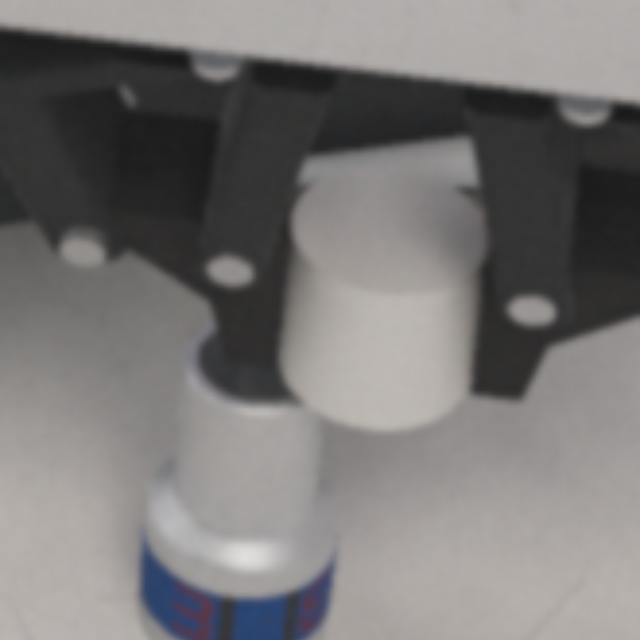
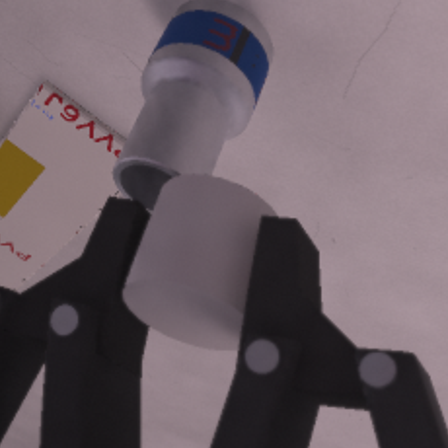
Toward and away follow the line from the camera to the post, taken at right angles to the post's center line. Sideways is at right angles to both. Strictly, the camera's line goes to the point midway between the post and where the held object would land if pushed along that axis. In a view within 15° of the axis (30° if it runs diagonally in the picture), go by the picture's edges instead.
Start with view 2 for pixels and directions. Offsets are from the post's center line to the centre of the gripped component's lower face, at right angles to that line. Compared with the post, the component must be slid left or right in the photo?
Left

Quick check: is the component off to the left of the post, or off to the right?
It's off to the right.
